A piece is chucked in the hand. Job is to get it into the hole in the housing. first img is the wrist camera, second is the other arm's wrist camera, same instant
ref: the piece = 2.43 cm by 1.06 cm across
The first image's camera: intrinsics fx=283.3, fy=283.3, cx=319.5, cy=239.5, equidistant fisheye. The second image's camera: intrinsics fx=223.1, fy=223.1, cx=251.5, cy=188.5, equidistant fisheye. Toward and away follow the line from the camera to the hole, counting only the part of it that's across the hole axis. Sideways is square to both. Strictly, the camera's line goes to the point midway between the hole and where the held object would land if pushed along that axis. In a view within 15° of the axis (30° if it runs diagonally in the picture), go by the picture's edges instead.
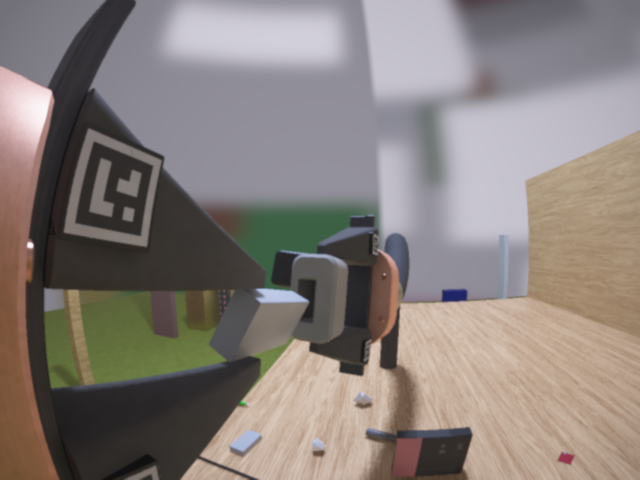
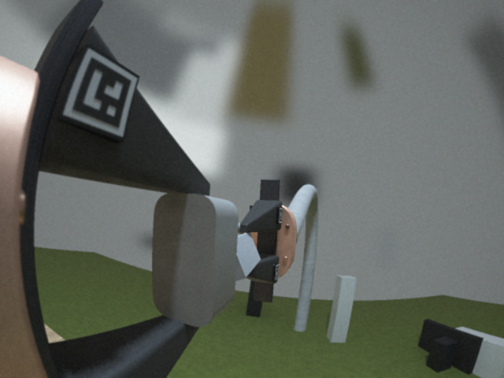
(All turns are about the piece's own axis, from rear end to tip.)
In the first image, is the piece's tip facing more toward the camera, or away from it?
Away
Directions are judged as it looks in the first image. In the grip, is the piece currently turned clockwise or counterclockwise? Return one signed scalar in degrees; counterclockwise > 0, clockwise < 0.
-25
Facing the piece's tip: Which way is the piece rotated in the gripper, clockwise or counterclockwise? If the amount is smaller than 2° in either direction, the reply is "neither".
Counterclockwise
